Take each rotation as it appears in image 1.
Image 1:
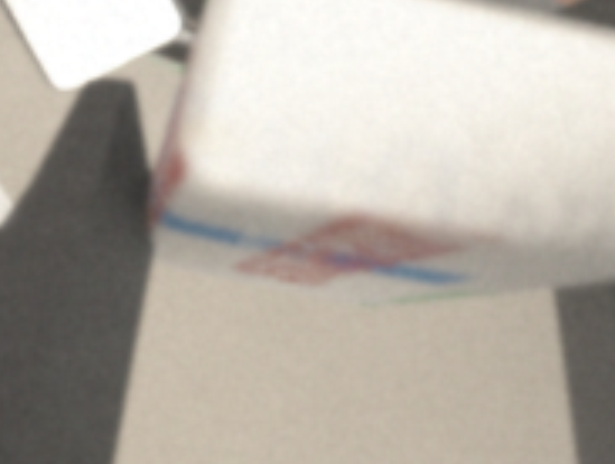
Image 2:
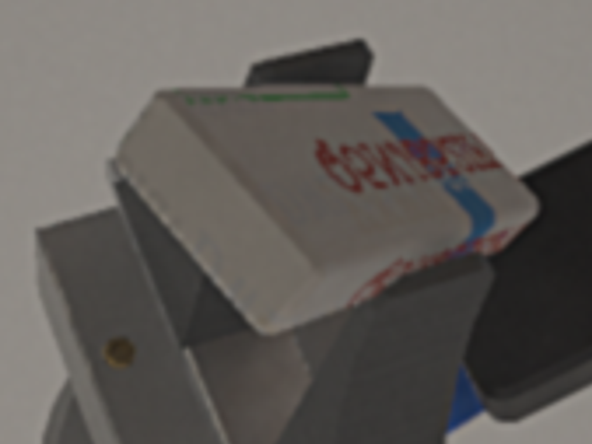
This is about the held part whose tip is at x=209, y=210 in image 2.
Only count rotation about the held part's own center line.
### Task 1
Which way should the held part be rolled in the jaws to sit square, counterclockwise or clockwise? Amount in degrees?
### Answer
counterclockwise, 9.7°
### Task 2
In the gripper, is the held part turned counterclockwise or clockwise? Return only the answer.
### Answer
clockwise
